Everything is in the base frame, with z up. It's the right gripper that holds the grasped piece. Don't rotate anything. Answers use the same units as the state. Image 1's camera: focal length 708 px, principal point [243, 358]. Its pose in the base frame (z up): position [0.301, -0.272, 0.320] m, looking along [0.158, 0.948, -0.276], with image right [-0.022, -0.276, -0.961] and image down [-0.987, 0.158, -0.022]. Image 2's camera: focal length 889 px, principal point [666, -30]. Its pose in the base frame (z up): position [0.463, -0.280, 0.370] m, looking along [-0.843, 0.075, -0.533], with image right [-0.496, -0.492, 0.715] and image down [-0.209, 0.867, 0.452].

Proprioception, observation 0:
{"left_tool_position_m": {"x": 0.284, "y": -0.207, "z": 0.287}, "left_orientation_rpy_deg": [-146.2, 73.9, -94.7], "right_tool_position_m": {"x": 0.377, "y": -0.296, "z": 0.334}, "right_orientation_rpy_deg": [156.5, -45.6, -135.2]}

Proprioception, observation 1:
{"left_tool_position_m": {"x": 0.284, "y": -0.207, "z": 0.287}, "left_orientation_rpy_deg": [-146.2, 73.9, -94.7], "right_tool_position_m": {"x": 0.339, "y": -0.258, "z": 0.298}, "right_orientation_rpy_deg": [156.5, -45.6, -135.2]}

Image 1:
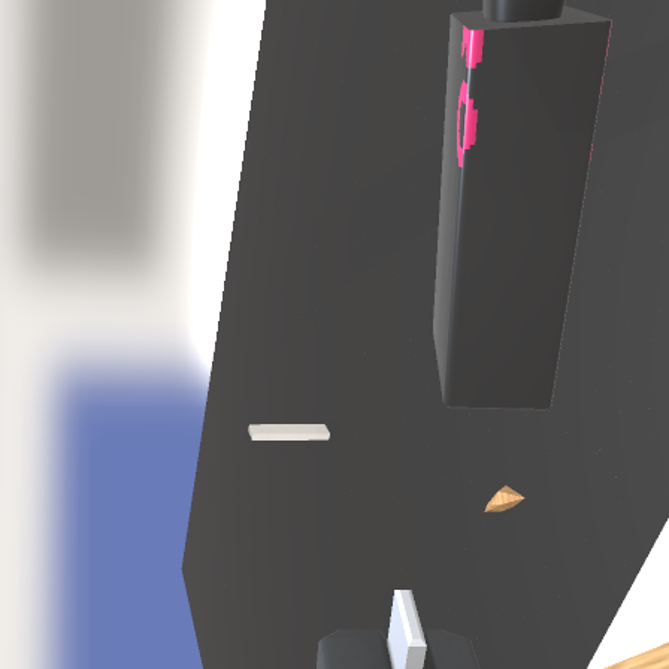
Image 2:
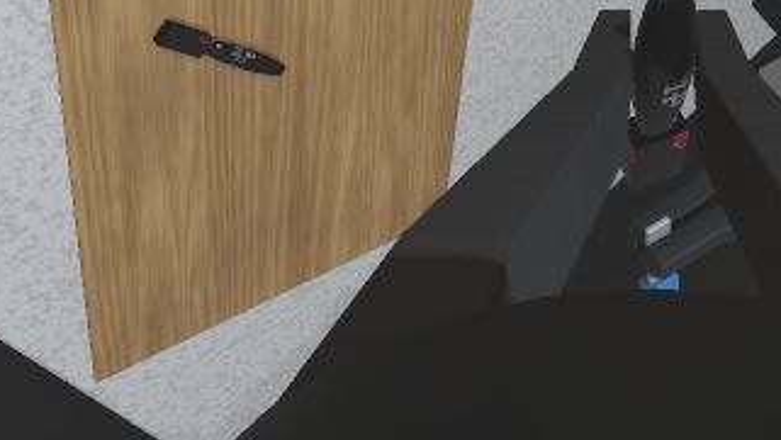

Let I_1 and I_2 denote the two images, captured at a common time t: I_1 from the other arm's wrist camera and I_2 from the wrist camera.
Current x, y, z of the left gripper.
{"x": 0.284, "y": -0.207, "z": 0.287}

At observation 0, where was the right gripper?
{"x": 0.377, "y": -0.296, "z": 0.334}

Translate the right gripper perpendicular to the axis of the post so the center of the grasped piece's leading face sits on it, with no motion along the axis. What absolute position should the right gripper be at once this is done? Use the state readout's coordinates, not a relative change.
{"x": 0.339, "y": -0.257, "z": 0.300}

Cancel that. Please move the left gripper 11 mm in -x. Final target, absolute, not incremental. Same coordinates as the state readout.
{"x": 0.273, "y": -0.207, "z": 0.287}
